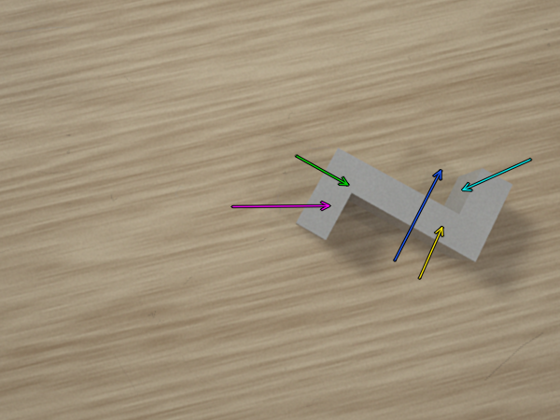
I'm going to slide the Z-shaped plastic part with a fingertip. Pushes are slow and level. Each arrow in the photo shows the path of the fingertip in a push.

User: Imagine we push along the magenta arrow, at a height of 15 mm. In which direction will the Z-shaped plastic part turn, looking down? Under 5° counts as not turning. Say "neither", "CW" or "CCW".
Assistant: neither
